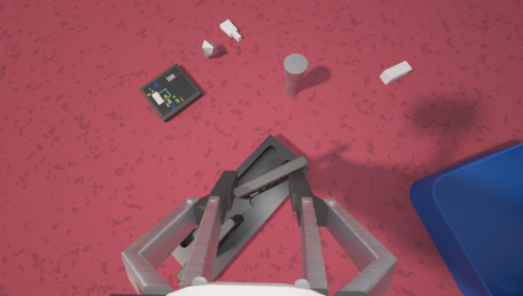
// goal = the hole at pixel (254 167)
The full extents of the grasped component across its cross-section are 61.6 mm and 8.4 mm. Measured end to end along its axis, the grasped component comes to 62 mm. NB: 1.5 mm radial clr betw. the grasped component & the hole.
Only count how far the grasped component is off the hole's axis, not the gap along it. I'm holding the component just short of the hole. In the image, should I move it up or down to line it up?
up

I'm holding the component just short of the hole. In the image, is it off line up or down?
down

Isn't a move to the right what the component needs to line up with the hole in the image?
No

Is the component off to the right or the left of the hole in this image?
The right

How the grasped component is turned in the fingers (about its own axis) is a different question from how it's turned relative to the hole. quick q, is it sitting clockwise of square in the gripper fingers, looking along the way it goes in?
no

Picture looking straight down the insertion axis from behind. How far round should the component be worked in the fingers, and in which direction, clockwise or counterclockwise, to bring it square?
26.0° clockwise

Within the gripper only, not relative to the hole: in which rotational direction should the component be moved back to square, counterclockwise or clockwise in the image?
Clockwise

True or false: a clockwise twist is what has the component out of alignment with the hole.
True

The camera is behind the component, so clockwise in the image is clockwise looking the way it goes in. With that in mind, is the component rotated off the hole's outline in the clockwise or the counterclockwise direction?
It's rotated off in the clockwise direction.
